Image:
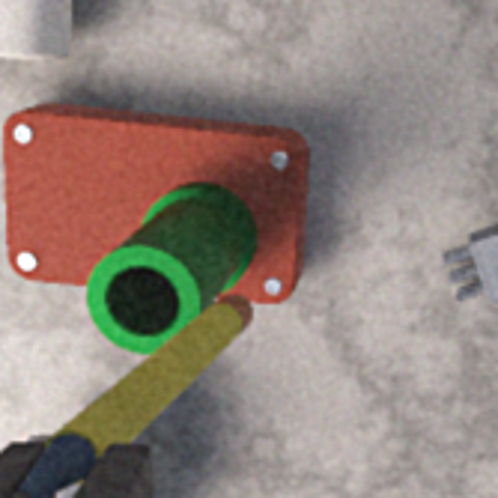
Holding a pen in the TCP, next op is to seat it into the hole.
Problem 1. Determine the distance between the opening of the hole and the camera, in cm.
21.5 cm
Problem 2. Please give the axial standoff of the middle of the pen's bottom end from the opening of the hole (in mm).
4.2 mm
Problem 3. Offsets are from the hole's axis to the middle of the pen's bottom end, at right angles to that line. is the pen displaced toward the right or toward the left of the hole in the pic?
toward the right
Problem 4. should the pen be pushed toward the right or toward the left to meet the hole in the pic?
toward the left
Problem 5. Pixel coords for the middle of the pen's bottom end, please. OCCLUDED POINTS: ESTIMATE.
(236, 311)
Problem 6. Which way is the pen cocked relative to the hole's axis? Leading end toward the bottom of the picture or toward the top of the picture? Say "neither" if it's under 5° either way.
neither
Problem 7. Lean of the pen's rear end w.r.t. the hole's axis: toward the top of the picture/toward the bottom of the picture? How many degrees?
Up, 3°
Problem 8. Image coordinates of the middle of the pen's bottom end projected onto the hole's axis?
(136, 308)
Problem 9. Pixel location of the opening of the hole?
(143, 301)
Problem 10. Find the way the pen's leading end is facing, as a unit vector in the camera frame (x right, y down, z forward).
[0.10, -0.27, 0.96]
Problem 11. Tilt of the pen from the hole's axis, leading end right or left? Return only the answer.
Right
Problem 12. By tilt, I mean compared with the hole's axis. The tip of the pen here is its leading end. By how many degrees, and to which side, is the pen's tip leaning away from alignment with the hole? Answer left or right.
5 degrees, right
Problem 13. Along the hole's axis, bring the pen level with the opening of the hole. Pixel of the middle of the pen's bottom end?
(240, 304)
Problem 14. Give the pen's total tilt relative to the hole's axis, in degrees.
6°
